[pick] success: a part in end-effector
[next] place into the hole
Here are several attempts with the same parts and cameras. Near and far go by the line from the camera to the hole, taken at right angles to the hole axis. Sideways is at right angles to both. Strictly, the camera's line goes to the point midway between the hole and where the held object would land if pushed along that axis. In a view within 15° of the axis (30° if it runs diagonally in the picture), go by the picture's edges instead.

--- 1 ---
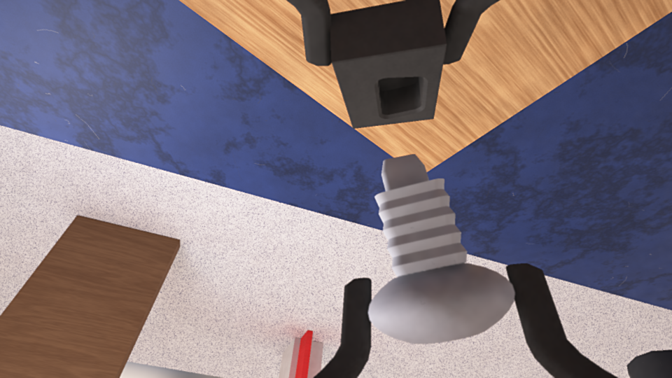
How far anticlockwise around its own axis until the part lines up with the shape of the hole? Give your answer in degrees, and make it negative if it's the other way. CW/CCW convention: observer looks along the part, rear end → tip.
-2

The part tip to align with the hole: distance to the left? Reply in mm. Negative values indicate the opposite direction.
-2.3

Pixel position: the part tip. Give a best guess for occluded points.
(400, 165)

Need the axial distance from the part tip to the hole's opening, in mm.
22.7 mm

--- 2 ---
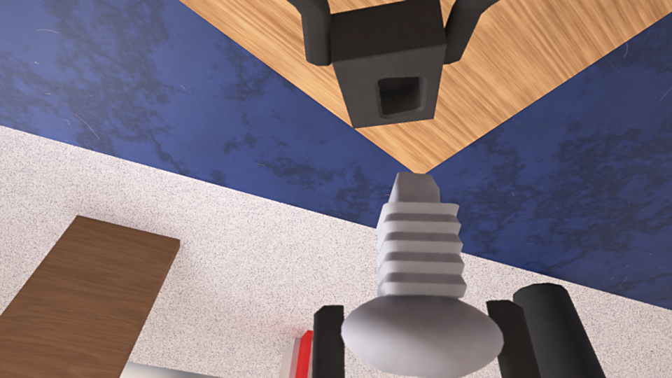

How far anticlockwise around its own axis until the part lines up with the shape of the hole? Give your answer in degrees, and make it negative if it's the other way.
9

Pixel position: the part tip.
(410, 184)

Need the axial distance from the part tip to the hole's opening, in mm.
29.2 mm

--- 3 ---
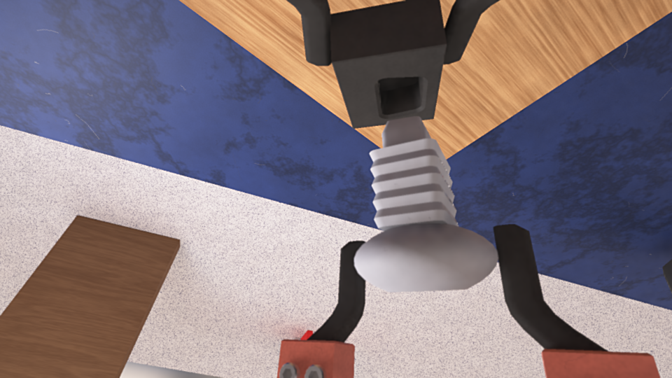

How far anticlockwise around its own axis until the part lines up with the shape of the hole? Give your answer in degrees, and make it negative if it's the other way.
-15

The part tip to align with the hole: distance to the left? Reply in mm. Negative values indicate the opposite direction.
1.4

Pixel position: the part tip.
(409, 128)

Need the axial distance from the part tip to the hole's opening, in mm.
11.5 mm

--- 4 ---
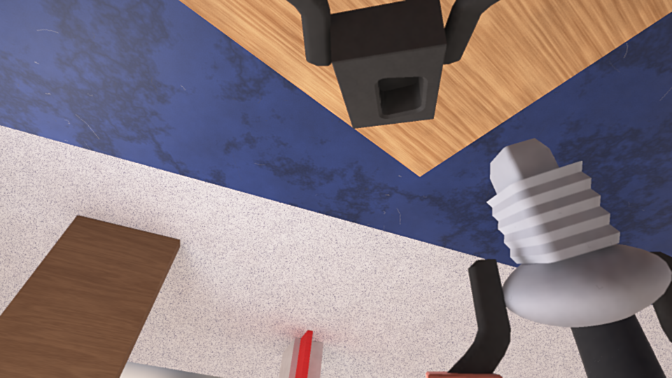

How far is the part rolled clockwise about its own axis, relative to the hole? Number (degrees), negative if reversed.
0

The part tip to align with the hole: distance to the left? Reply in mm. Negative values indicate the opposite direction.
28.7

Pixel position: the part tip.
(512, 150)

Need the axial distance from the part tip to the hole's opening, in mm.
20.2 mm

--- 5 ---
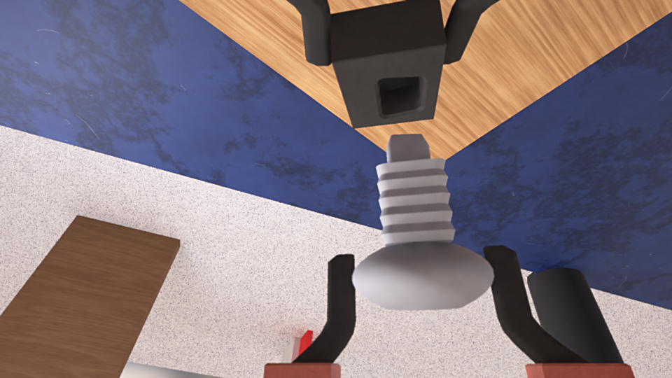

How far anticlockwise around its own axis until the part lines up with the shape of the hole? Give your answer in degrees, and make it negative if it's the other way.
0

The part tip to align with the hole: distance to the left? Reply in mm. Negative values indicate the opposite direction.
0.0

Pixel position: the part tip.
(406, 144)

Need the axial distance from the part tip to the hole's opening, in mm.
15.7 mm
